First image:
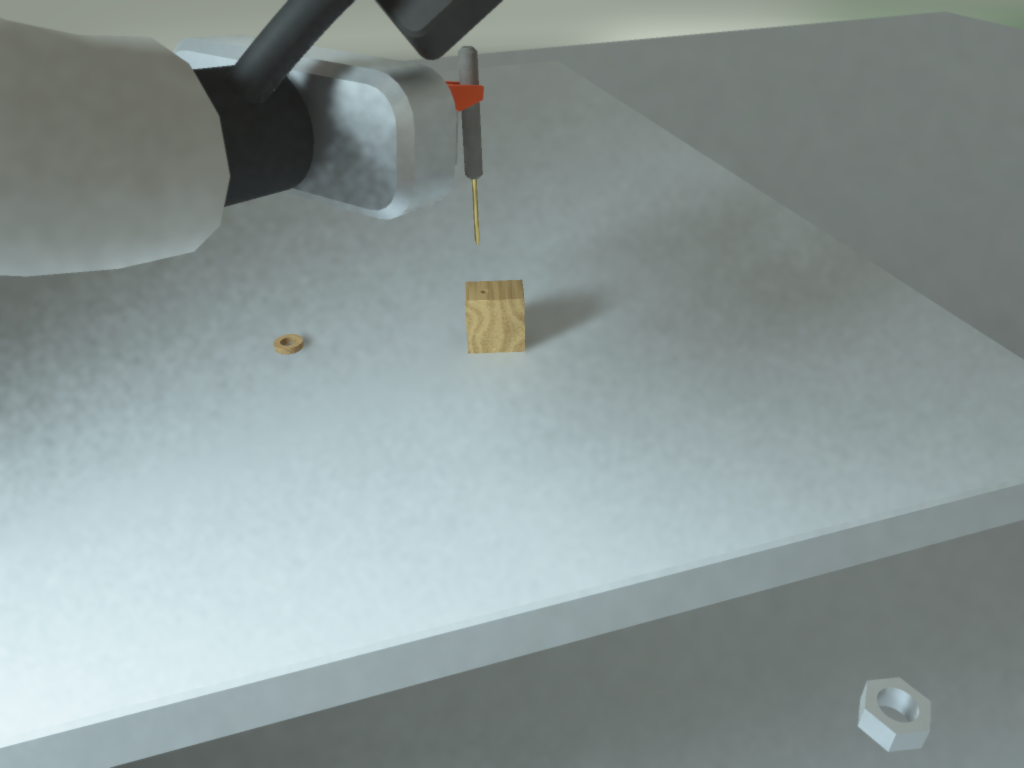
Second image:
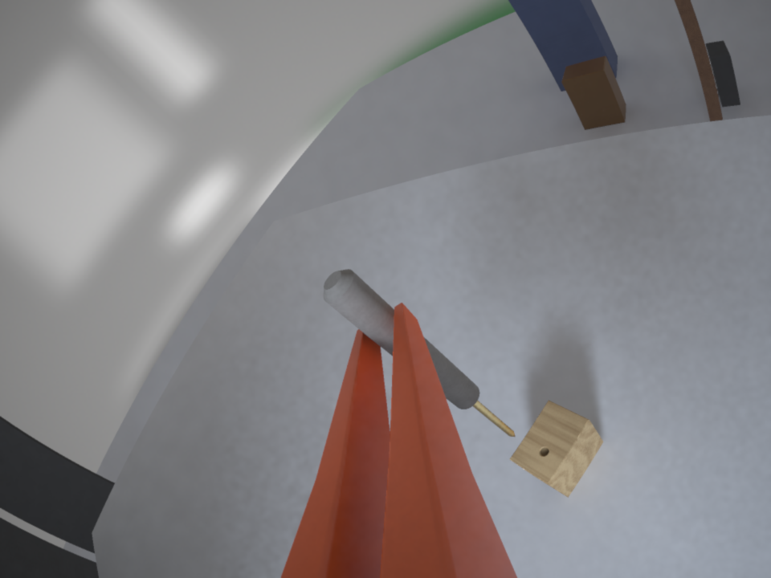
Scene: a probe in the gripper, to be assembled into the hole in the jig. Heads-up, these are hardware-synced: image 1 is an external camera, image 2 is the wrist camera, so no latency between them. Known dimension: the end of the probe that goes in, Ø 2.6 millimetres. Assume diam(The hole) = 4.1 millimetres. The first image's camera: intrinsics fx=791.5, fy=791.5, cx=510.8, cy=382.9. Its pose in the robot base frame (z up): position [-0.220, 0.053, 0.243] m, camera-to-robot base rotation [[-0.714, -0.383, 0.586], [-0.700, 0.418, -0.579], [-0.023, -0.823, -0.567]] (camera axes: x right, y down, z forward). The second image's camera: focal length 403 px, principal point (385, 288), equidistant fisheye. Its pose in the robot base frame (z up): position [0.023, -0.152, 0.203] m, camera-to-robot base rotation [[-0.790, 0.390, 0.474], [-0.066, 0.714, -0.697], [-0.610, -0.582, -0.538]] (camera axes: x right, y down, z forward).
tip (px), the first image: (477, 246)
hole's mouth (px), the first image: (484, 291)
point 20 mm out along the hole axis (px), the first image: (483, 258)
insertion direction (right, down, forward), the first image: [0.02, 0.82, 0.57]
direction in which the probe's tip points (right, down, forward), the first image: [0.02, 0.82, 0.57]
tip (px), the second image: (514, 436)
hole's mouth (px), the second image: (544, 451)
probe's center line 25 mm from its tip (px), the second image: (487, 413)
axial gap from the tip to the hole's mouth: 26.3 mm
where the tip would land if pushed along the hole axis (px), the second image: (536, 454)
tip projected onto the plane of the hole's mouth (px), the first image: (479, 289)
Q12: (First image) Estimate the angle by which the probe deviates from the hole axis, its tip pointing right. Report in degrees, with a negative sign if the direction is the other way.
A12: 0
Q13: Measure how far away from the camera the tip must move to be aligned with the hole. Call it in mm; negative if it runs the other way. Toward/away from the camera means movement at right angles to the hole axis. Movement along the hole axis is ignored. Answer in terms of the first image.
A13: -2.4
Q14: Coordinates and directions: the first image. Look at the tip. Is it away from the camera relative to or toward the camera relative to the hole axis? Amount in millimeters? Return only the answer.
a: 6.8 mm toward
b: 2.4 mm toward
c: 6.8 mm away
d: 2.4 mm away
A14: d
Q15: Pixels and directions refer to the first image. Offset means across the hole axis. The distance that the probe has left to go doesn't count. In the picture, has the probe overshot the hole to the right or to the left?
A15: It has overshot to the left.
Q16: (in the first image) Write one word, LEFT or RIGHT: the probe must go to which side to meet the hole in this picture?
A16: RIGHT
